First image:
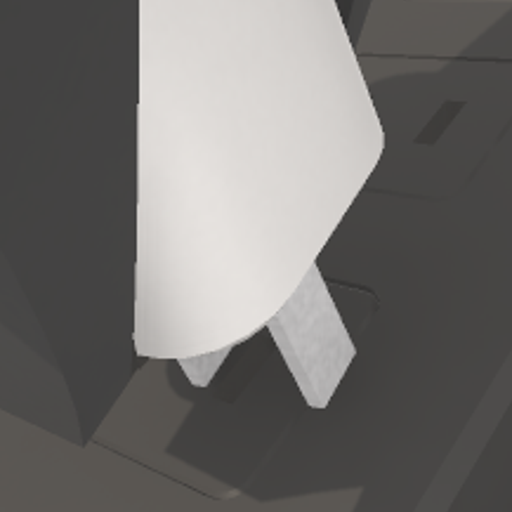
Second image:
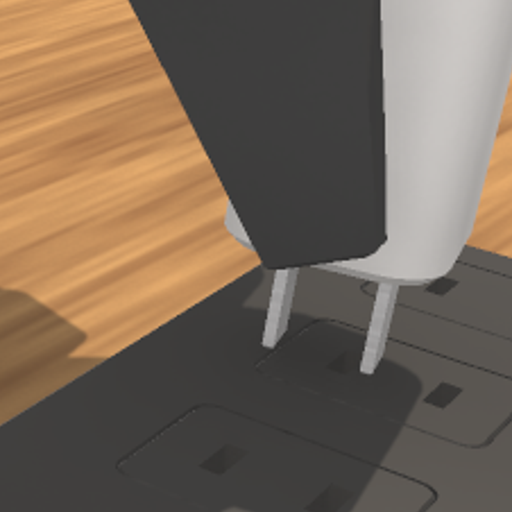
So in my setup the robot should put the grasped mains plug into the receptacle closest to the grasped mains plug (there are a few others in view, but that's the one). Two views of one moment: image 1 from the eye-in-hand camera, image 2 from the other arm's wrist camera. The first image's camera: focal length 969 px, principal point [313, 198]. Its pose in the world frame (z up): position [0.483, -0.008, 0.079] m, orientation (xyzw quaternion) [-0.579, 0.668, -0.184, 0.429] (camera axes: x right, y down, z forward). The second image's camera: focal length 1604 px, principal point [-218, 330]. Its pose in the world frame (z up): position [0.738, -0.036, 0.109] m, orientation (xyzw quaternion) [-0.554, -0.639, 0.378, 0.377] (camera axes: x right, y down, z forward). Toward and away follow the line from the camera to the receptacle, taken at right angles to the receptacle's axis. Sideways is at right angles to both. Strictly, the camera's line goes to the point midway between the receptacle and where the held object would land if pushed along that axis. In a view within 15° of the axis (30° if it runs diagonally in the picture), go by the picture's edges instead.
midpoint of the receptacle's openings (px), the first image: [199, 352]
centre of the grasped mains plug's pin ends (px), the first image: [273, 371]
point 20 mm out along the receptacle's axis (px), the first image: [96, 195]
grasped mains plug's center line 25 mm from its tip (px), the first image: [153, 147]
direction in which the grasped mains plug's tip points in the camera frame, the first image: [0.34, 0.77, 0.55]
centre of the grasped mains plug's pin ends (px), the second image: [321, 352]
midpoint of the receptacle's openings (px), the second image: [393, 378]
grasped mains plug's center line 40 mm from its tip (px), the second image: [384, 58]
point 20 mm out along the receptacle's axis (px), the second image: [430, 234]
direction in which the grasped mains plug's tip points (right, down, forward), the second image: [-0.04, 0.89, 0.45]
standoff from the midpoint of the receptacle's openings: 0 mm
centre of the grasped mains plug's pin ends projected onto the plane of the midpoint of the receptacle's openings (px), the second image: [321, 354]
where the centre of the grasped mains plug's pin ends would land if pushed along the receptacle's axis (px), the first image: [275, 373]
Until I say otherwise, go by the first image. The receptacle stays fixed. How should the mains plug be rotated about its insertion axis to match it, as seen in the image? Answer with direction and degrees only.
clockwise 9 degrees
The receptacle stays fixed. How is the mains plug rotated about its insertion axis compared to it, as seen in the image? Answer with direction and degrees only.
counterclockwise 9 degrees
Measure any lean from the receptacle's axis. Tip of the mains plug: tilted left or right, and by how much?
Left by 2°
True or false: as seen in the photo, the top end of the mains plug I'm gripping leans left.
False
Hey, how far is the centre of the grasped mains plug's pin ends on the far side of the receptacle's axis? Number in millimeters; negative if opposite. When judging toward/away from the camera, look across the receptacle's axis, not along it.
-8
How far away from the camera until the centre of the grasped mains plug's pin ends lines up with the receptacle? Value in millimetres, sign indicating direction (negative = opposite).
8
